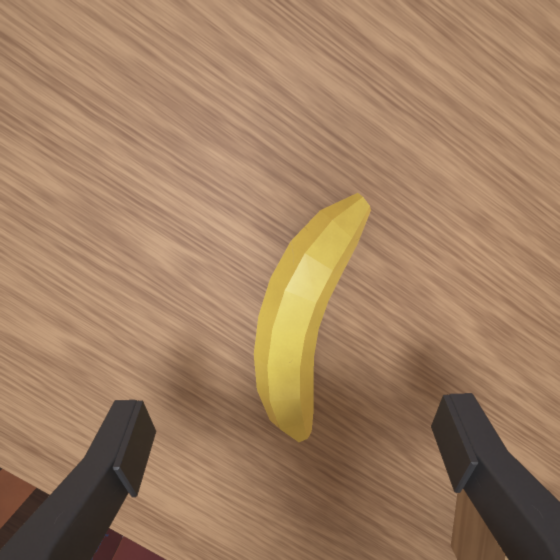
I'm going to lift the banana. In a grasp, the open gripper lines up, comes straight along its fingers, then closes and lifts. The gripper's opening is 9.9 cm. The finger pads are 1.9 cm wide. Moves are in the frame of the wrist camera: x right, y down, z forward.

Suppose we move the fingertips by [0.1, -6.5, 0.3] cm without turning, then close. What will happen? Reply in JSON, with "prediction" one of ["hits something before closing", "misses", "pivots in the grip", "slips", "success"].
{"prediction": "misses"}

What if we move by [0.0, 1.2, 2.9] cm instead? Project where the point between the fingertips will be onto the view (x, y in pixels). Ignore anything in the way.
[289, 415]

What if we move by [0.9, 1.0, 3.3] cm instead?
[311, 408]

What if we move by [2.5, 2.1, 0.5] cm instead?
[360, 464]

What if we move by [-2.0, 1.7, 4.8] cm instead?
[247, 411]

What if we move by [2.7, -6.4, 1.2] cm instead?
[362, 232]

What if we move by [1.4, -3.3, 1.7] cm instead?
[326, 313]

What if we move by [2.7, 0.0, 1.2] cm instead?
[361, 401]
